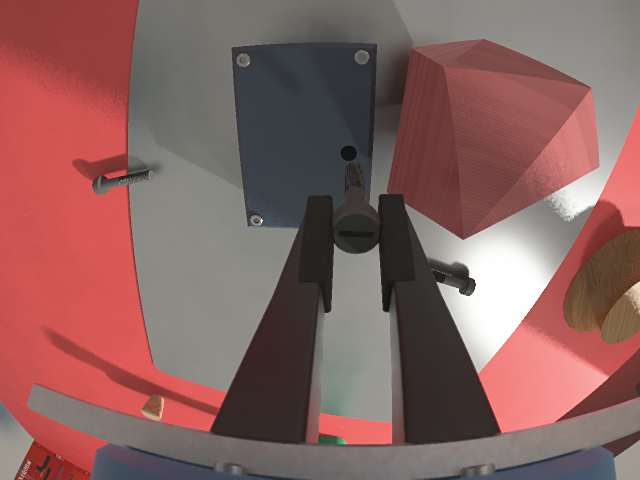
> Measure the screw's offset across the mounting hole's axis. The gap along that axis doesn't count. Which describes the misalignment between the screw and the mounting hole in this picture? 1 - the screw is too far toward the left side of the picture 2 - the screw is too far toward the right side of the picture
2
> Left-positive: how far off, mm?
-1.9 mm
